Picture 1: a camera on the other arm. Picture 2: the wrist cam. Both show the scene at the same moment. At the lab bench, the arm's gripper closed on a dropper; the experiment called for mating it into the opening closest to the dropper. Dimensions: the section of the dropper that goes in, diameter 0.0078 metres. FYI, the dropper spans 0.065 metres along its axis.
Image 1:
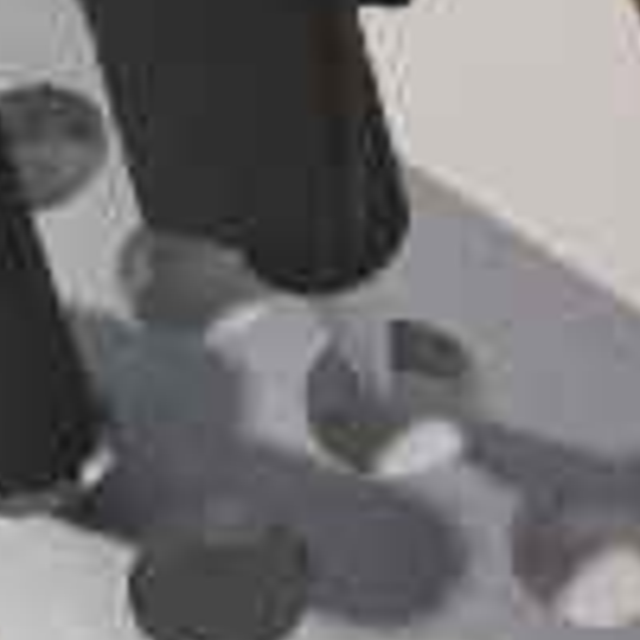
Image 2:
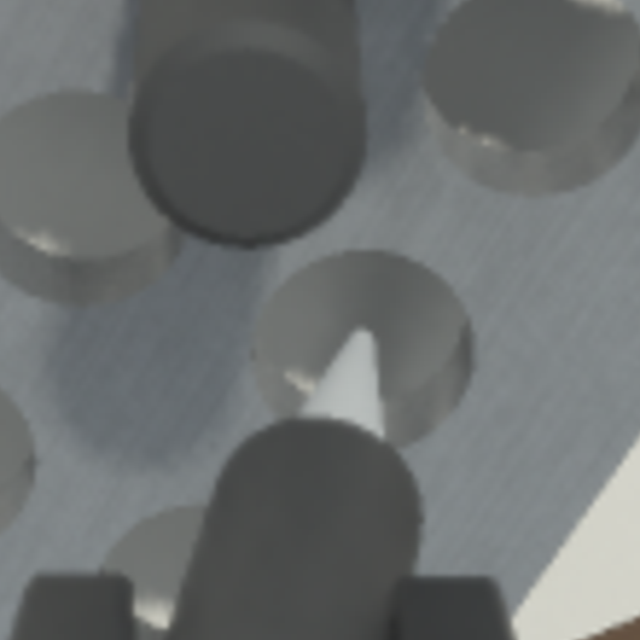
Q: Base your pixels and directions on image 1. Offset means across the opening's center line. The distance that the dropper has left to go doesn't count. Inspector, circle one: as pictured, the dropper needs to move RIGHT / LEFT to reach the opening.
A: Right

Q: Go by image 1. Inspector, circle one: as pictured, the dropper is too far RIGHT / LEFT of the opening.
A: Left

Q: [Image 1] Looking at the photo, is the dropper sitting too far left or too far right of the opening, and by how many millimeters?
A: Too far left, 1.0 mm

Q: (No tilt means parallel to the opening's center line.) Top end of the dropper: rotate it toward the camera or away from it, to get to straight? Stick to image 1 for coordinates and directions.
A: Away

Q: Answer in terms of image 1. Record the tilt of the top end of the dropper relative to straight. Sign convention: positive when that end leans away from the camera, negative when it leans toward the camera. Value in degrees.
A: -5.7°

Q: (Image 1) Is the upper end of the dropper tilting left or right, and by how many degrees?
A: Left, 5.4 degrees

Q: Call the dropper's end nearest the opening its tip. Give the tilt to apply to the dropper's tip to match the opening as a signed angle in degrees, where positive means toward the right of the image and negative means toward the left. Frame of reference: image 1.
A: -5.4°

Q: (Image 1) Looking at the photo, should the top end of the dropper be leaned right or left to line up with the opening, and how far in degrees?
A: Right, 5.4°
